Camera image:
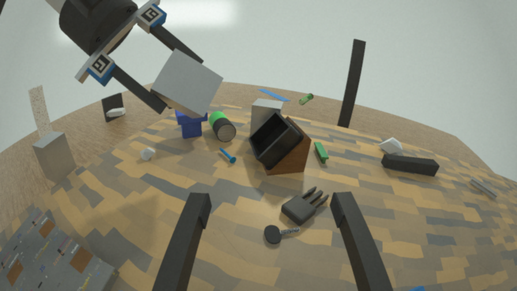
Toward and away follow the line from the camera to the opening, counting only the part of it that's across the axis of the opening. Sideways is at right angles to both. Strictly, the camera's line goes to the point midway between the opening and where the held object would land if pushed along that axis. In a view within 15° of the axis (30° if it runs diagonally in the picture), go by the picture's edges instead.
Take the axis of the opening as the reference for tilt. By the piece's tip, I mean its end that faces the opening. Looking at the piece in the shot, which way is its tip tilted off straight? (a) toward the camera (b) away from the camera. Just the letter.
b
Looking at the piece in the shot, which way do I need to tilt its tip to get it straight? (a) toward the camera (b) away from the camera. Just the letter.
a
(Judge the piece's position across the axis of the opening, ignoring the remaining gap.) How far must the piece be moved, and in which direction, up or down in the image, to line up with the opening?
12.8 mm up
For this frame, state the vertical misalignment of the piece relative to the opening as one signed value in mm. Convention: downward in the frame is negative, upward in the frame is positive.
-12.8 mm
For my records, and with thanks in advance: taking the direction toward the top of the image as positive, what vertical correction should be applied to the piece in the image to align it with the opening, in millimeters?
+12.8 mm
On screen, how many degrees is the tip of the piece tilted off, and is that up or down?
8°, up
